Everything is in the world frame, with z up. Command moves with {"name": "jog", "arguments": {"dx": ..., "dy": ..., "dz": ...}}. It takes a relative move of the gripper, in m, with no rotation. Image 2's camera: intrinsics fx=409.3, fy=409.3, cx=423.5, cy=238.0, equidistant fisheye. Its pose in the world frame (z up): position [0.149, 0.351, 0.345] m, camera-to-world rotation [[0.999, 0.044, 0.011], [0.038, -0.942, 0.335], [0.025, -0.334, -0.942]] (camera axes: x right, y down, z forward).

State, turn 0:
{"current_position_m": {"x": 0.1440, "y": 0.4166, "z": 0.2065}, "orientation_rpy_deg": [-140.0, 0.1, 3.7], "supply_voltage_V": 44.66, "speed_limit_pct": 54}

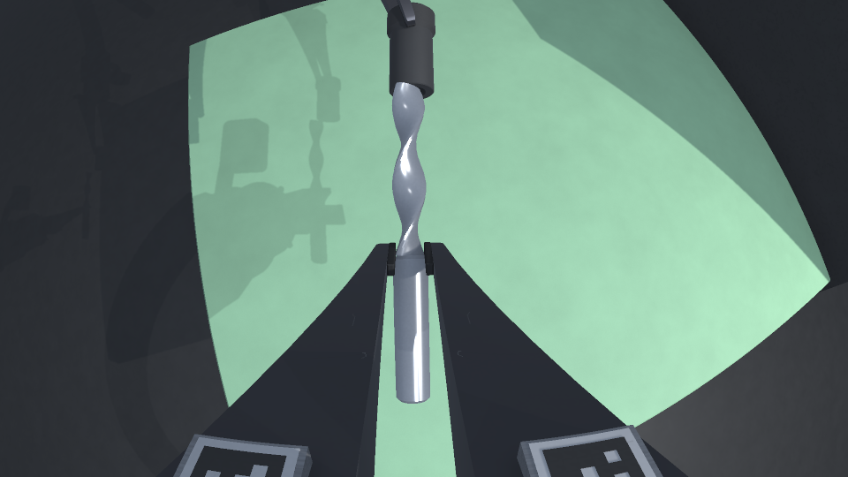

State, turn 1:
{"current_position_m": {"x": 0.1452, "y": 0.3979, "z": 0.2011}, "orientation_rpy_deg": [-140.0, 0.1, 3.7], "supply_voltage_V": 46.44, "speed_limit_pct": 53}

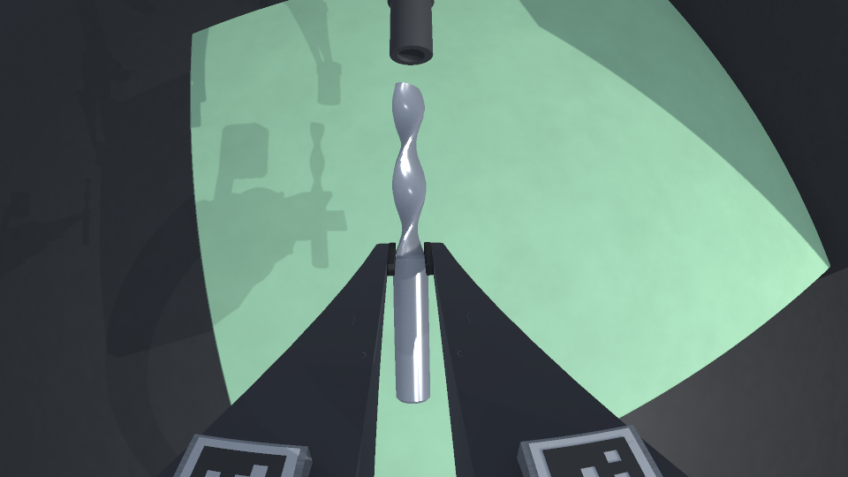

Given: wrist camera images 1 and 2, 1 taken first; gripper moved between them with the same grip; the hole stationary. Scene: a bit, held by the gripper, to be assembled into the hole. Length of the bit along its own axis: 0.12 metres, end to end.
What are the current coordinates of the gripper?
{"x": 0.1452, "y": 0.3979, "z": 0.2011}

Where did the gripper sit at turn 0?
{"x": 0.1440, "y": 0.4166, "z": 0.2065}

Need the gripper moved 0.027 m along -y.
{"name": "jog", "arguments": {"dx": 0.0000, "dy": -0.0270, "dz": 0.0000}}
